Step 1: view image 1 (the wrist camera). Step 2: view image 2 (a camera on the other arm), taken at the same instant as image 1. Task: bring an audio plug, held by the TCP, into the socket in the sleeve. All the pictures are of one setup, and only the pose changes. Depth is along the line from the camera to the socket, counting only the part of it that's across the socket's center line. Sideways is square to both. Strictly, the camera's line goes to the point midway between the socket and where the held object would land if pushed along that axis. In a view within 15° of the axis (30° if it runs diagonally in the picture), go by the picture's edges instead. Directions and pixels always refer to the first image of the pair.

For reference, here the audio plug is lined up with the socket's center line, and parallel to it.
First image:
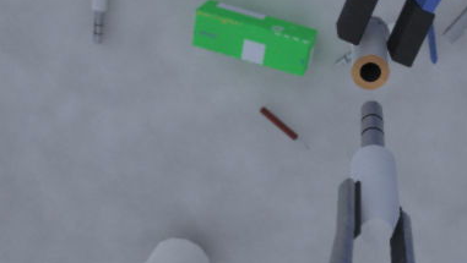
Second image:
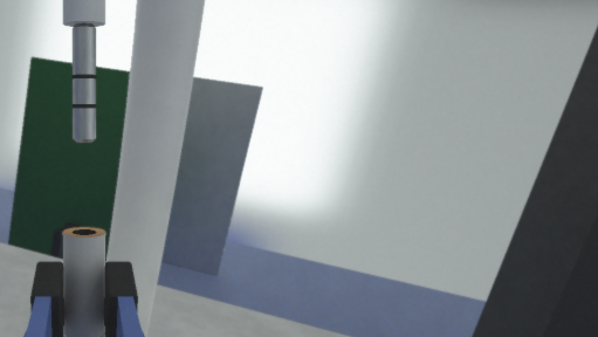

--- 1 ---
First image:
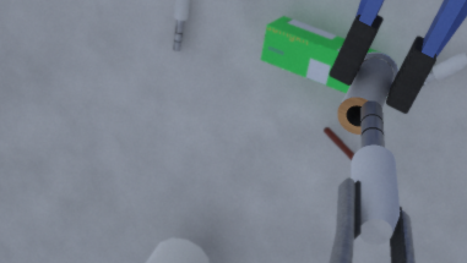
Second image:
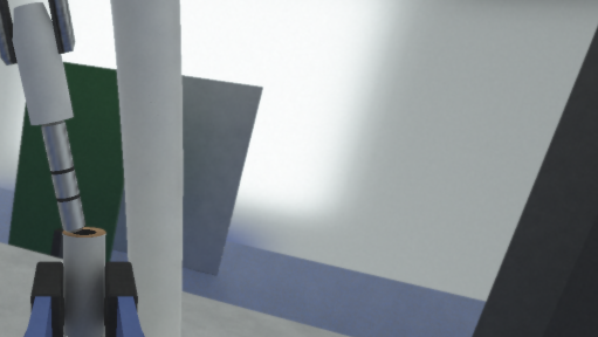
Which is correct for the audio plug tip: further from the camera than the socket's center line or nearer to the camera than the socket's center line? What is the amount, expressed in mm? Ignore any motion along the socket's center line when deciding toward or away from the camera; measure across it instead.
5.2 mm nearer
